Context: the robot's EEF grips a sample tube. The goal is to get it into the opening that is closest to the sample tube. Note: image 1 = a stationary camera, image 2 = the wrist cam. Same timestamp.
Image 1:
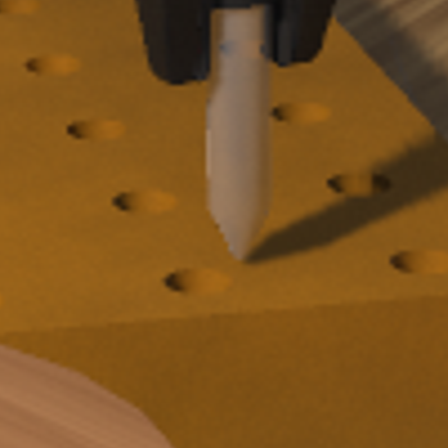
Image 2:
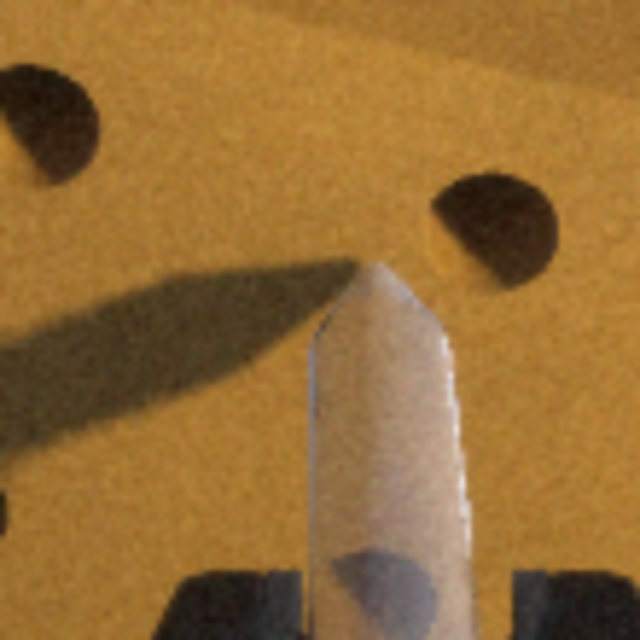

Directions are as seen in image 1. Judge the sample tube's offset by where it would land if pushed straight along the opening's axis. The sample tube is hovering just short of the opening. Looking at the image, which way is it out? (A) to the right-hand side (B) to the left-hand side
A
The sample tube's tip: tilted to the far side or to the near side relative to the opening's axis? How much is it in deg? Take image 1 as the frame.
far side, 0.9°
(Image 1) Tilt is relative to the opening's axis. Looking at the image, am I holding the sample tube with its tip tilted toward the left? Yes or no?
No
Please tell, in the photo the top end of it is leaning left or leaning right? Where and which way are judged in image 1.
left
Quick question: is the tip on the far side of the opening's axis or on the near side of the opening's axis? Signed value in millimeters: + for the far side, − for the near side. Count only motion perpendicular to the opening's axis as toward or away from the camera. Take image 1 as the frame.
5.5
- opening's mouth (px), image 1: [198, 281]
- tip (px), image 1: [240, 256]
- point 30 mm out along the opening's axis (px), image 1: [206, 59]
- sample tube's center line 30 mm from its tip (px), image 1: [238, 36]
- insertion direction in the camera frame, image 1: [0.05, 0.86, 0.51]
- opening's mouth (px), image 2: [490, 233]
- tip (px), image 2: [375, 275]
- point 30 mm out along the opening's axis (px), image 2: [521, 618]
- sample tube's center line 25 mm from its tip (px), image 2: [392, 597]
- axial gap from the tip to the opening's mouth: 1.4 mm
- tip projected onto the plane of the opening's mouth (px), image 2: [375, 261]
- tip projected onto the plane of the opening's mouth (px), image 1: [240, 266]
